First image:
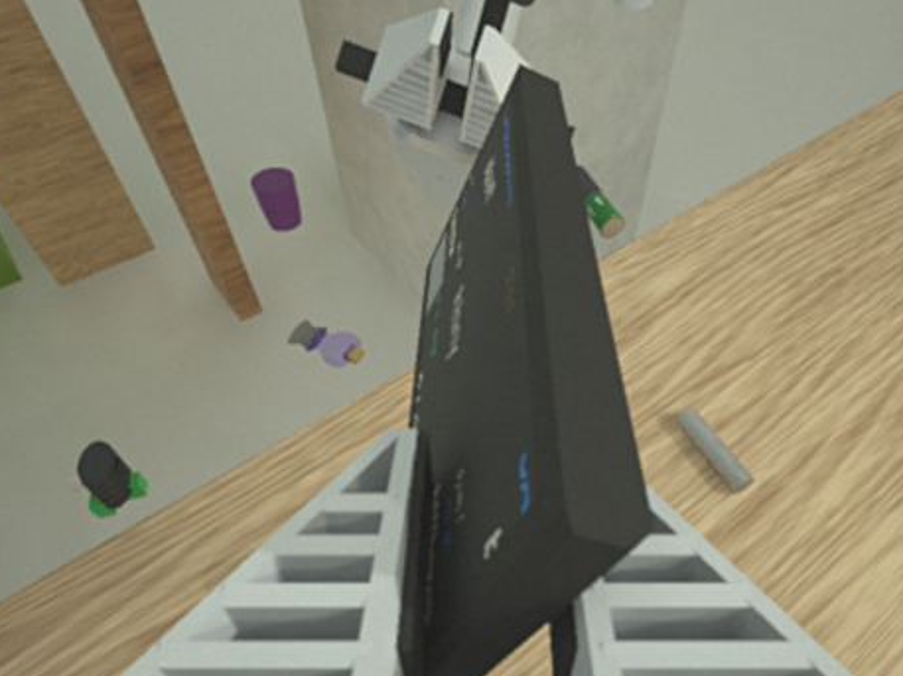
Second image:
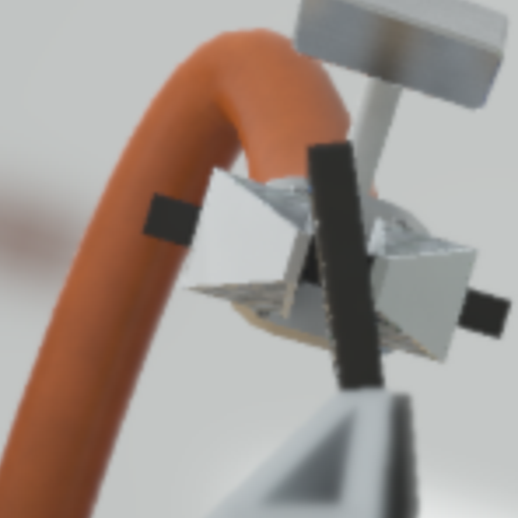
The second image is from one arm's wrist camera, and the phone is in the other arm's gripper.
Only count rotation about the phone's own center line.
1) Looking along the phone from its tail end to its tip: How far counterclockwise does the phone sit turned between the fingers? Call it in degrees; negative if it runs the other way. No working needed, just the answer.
-24
